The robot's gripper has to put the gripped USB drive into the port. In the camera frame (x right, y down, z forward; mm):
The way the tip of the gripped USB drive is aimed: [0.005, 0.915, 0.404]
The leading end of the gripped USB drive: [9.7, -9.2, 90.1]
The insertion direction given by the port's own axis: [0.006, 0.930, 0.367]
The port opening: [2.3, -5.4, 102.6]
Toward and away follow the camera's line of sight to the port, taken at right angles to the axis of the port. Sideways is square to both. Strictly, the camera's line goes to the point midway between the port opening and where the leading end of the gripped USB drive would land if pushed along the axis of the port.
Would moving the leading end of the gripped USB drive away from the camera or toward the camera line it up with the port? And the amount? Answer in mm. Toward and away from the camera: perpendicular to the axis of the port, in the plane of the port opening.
Away, 10 mm
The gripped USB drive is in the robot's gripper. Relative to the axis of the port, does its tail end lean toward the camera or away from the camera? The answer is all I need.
Toward
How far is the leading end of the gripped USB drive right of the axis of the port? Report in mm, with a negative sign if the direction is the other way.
8
